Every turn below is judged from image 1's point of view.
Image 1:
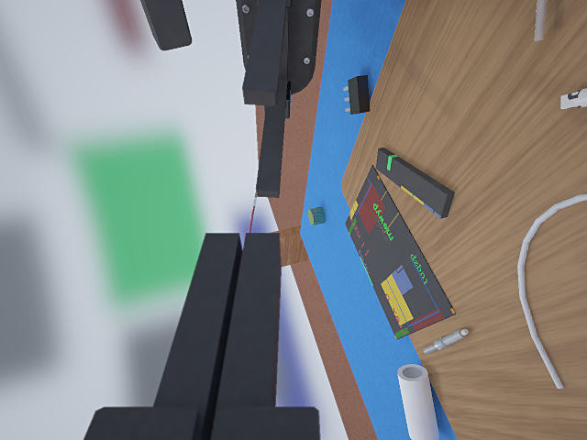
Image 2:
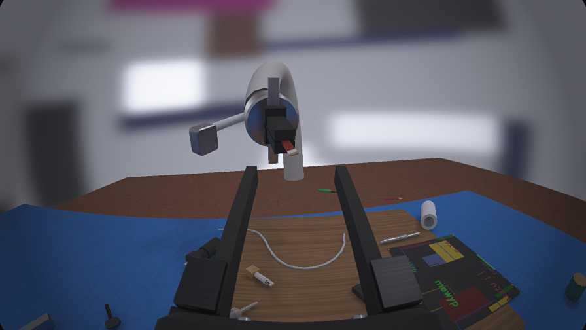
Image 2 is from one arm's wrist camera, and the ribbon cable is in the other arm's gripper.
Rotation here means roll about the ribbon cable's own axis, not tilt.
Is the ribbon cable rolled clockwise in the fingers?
Yes
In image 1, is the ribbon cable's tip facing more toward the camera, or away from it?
Away
